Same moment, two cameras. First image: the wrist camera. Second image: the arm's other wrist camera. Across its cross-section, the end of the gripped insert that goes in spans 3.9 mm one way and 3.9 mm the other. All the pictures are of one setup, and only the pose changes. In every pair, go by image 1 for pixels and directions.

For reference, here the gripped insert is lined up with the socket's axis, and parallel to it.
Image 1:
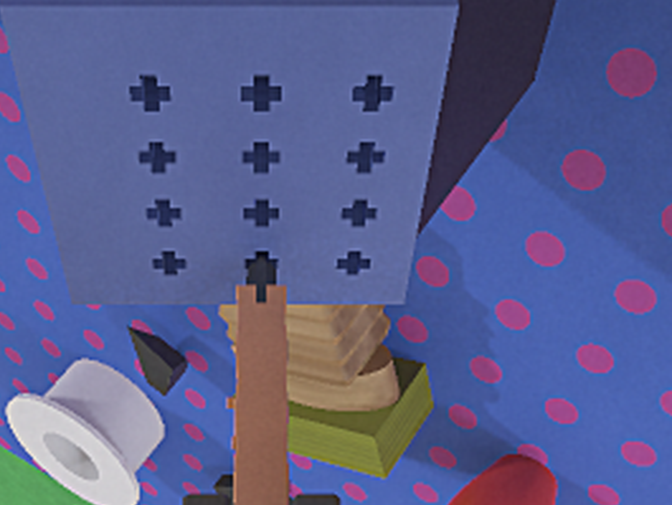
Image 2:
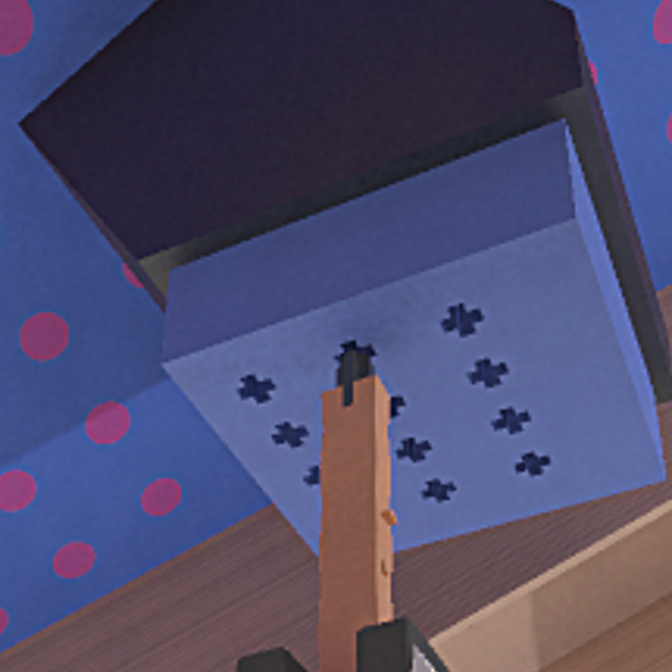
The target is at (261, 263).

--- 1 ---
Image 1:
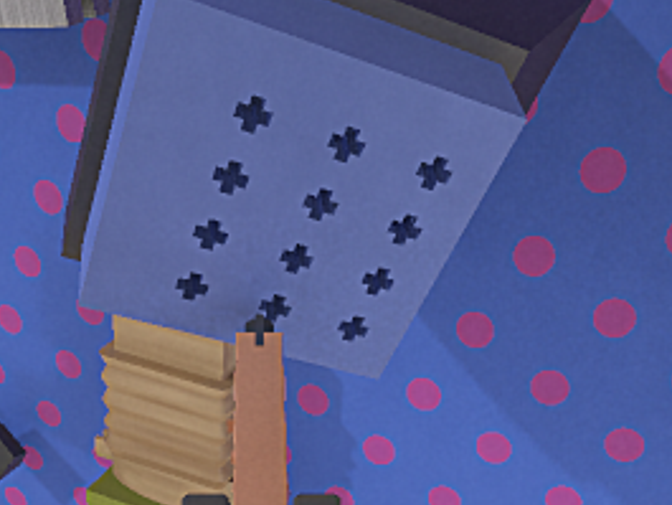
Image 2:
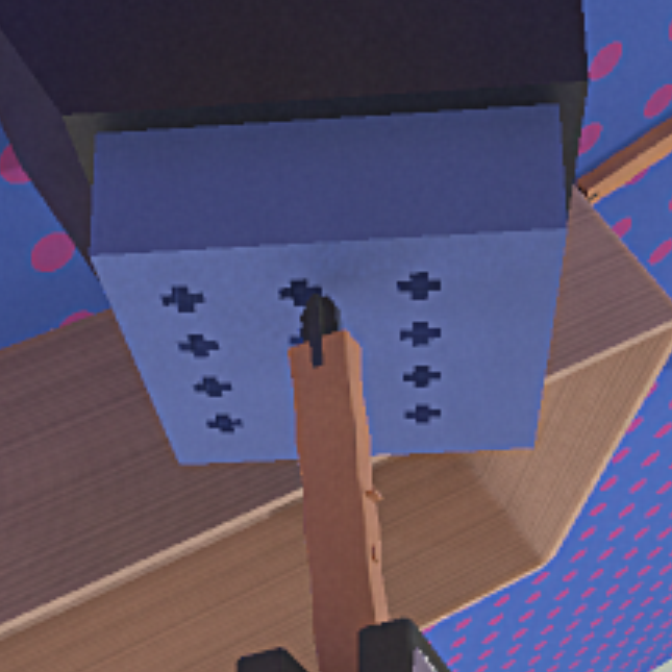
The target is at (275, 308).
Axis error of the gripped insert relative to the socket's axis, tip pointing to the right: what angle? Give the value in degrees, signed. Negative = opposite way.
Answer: +3
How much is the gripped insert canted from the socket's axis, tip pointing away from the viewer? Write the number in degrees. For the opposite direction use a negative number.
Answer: +3
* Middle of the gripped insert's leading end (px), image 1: (259, 321)

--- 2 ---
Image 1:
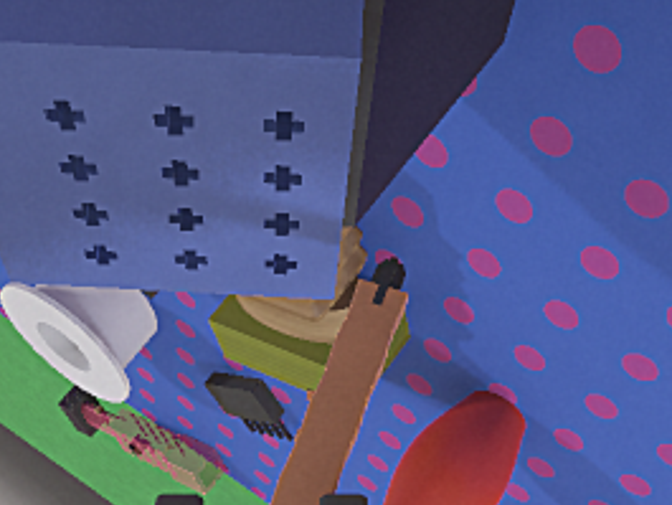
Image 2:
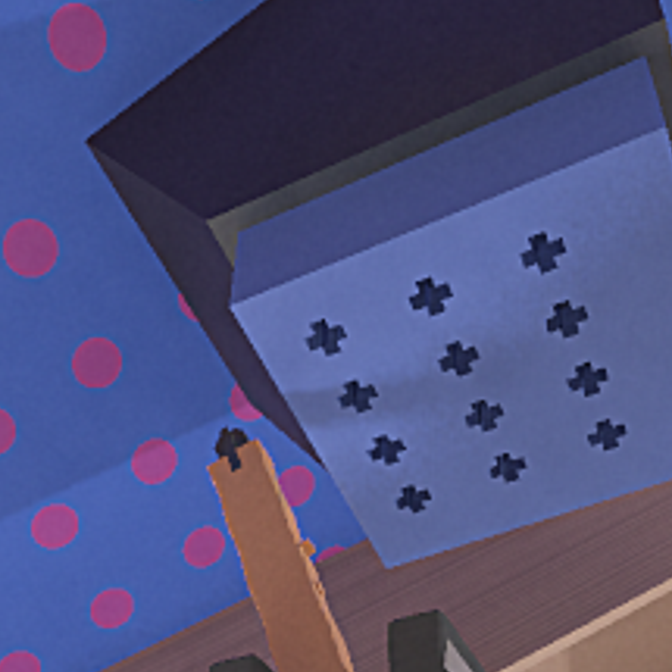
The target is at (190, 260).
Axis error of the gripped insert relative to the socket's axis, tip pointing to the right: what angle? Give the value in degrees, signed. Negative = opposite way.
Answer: +16
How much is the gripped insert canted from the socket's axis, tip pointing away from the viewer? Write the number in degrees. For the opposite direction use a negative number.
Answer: +5
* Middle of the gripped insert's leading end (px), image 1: (394, 263)

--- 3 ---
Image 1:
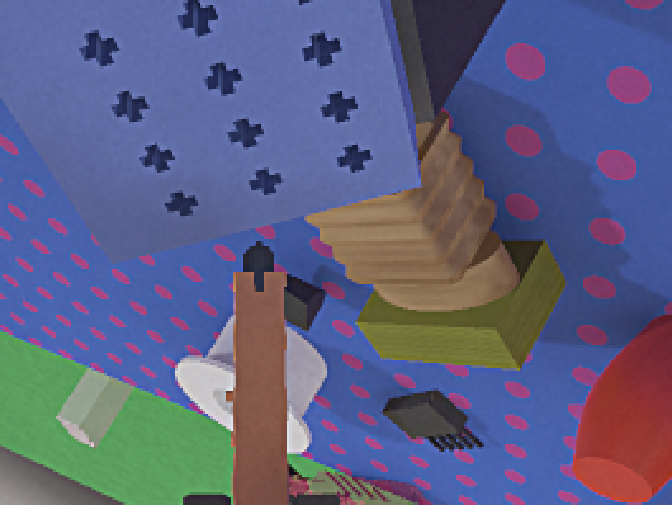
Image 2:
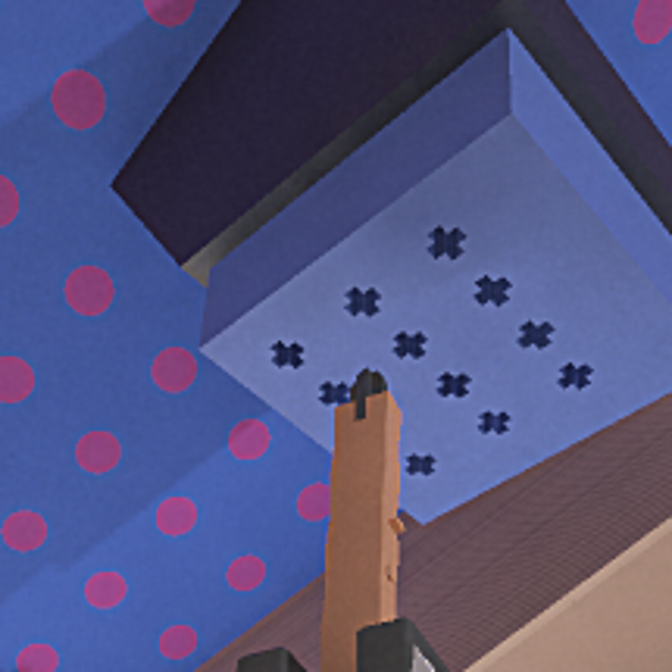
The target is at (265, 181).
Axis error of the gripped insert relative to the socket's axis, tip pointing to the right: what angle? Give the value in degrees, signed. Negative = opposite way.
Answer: +1
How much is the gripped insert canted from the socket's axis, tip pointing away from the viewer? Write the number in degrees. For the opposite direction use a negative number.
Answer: -1
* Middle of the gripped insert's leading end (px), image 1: (258, 247)

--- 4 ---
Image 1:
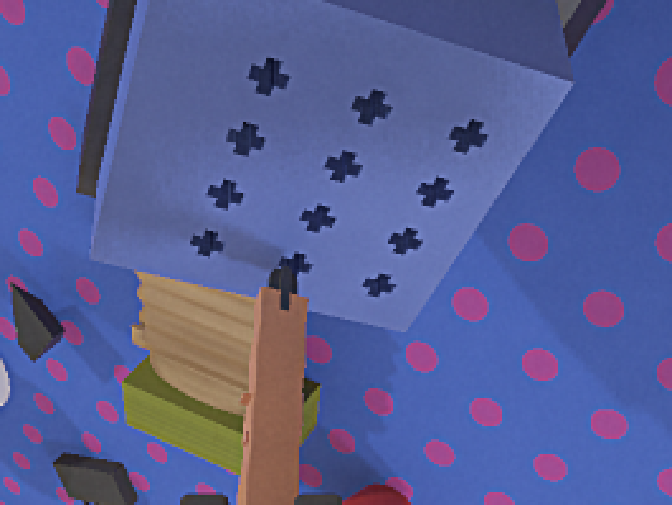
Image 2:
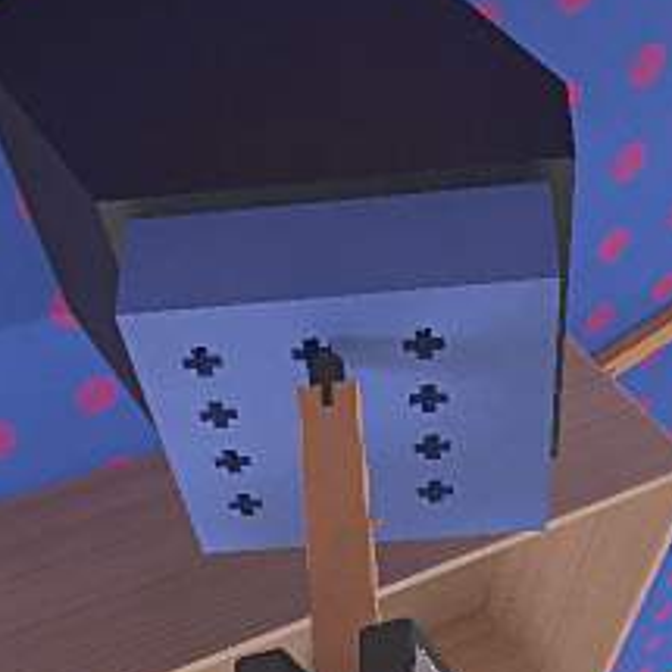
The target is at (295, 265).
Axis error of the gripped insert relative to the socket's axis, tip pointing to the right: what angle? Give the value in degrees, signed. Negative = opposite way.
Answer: +3
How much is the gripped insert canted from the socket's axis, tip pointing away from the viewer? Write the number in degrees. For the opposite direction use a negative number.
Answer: +2
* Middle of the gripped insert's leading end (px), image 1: (283, 272)
